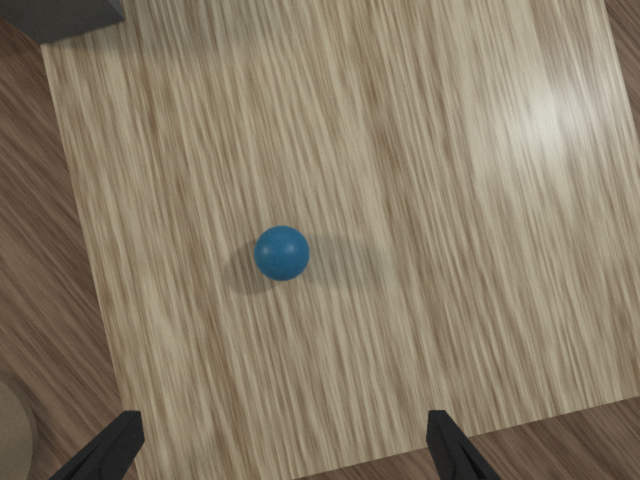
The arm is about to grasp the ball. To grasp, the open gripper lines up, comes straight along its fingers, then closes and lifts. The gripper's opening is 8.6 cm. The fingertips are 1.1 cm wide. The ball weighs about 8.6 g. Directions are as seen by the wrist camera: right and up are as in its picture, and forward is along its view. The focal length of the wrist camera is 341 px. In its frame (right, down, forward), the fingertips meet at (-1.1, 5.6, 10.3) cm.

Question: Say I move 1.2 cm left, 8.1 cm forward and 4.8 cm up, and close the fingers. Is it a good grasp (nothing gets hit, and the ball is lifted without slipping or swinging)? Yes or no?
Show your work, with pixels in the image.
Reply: Open fingertips: (198, 254) and (357, 255)
Their height above the table: 1.6 cm
Way in: clear.
The fingers overlap it by 1.4 cm from their tips.
Width at the pads: 2.9 cm
Once gripped, the pads press on it about 10° from head-on.
Weight: about 8.6 g
Center of mass: (281, 253)
The pads can hold that.
Answer: Yes
